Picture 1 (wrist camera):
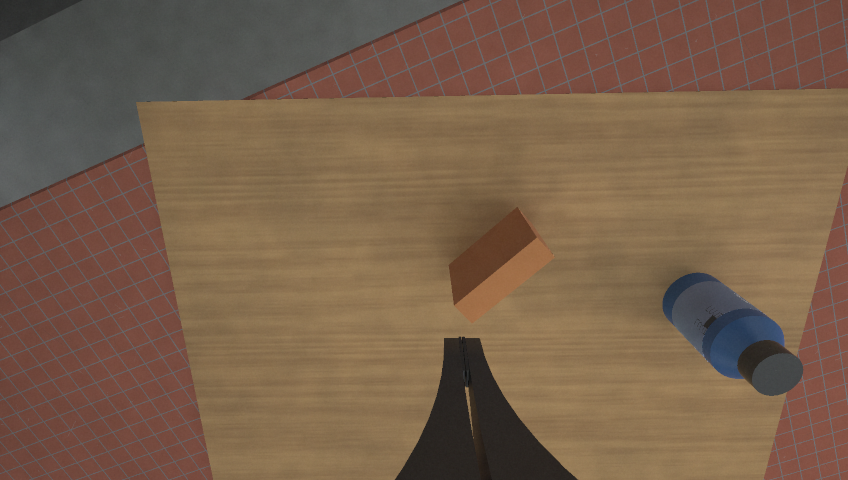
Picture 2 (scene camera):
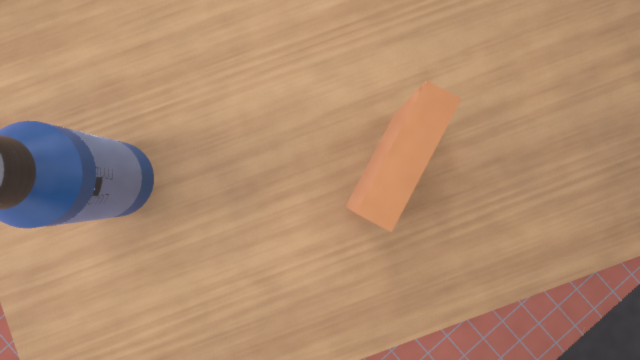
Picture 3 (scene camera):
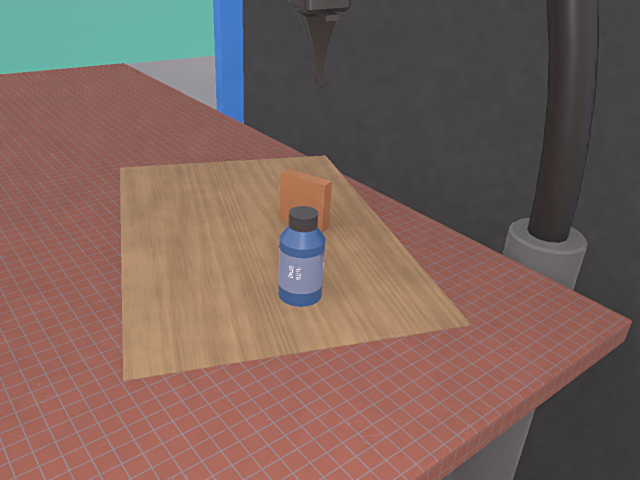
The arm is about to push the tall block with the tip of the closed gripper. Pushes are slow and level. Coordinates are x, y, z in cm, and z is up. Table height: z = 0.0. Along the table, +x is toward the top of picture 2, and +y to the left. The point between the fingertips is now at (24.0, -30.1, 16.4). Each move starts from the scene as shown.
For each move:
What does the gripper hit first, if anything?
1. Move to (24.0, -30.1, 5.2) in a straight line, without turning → Nothing
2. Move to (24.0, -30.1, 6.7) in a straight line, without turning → Nothing
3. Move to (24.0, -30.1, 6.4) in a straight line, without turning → Nothing
